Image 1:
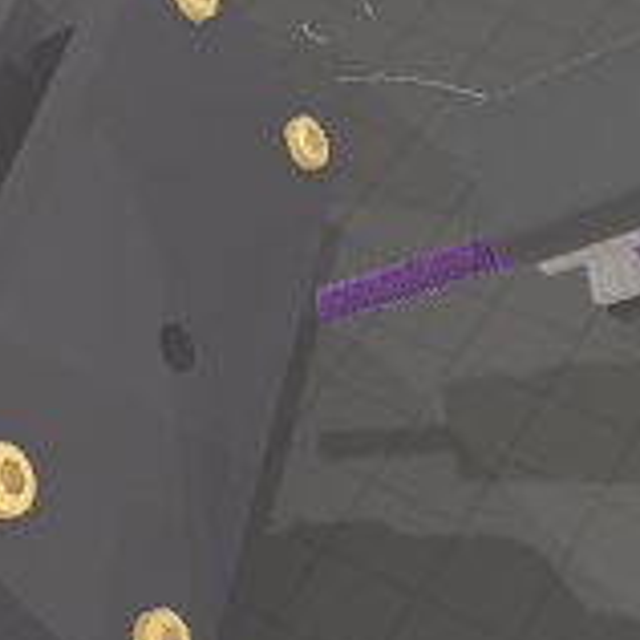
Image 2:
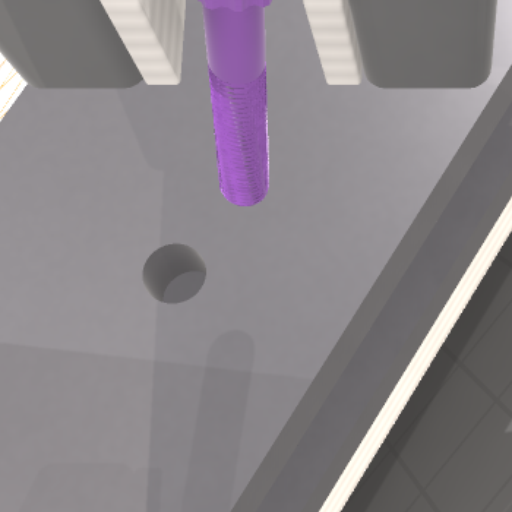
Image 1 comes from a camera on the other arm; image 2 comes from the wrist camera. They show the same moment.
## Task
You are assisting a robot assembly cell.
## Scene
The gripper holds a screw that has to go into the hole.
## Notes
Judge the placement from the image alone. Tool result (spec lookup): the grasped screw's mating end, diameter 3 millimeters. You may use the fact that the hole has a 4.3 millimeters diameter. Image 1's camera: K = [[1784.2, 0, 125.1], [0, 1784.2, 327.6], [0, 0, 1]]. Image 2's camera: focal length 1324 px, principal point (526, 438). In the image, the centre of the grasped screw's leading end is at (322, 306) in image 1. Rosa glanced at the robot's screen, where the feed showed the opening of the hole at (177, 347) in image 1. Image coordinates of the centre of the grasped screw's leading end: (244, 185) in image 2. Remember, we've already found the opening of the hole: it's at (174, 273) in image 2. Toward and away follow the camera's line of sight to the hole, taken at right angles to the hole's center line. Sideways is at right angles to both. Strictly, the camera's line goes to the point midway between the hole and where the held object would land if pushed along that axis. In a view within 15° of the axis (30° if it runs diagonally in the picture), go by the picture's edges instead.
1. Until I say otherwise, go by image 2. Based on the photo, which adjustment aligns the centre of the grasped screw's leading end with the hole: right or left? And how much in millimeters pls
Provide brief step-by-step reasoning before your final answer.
Tip at (244, 185), hole at (174, 273)
Gap along the axis ≈ 8.9 mm
Pushed straight in, it lands at (272, 242)
Its miss has a component of 100.0 px right
Scale that way ≈ 15.07 px/mm
Offset = 100.0 / 15.07 = 6.6 mm
Answer: Left, 6.6 mm

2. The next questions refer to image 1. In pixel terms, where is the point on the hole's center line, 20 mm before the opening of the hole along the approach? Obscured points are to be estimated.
(411, 266)

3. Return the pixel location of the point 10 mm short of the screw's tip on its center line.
(449, 266)

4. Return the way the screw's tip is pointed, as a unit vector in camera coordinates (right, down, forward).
[-0.87, 0.29, 0.41]

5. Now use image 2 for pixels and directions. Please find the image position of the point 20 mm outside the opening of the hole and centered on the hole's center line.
(75, 135)

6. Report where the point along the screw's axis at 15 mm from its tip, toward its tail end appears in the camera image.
(235, 44)

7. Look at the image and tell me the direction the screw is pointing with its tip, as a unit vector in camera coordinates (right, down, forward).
[-0.17, 0.29, 0.94]

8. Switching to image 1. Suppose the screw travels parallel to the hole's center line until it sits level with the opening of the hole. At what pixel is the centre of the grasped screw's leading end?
(225, 340)

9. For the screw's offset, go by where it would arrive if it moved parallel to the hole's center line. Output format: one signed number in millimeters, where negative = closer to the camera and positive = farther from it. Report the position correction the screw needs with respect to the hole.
-6.8
